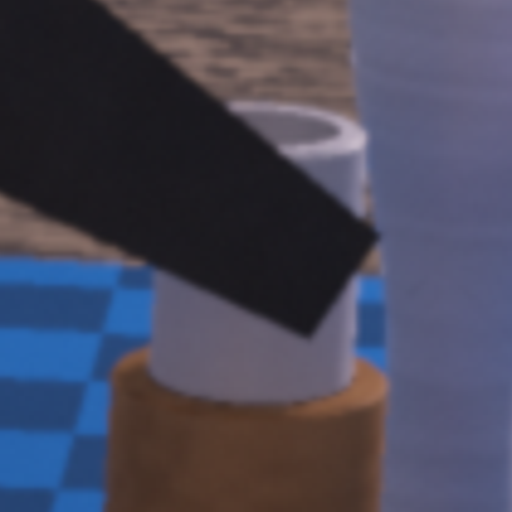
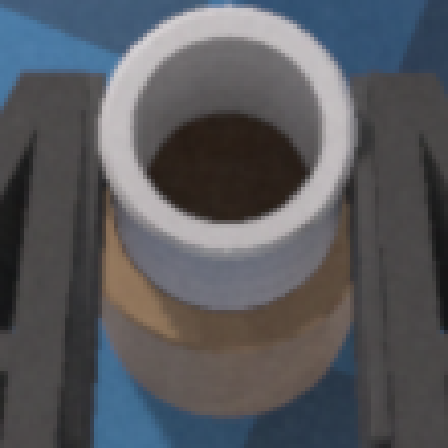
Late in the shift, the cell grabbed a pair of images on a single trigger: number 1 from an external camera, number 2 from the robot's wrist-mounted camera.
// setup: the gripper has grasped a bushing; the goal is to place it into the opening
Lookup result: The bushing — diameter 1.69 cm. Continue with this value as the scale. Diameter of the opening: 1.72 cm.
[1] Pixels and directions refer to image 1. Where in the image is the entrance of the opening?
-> (250, 374)
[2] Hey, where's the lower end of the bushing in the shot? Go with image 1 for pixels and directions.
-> (250, 373)
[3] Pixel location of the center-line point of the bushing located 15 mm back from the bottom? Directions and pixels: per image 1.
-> (260, 201)
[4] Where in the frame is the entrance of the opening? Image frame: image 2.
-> (226, 195)
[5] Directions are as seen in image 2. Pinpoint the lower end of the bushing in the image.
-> (227, 195)
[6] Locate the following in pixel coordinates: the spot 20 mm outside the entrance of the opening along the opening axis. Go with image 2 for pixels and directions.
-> (225, 134)
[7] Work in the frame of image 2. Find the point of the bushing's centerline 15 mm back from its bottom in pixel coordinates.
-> (227, 150)
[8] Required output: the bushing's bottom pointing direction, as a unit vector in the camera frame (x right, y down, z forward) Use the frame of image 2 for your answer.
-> [0.00, 0.33, 0.94]
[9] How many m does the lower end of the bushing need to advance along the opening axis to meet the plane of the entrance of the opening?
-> 0.0002 m
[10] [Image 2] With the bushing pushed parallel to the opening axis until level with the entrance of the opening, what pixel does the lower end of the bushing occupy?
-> (227, 195)
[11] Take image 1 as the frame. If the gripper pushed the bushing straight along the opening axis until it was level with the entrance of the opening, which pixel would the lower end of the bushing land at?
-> (250, 374)
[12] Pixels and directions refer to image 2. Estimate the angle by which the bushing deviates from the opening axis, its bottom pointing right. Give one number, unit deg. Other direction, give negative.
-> 0
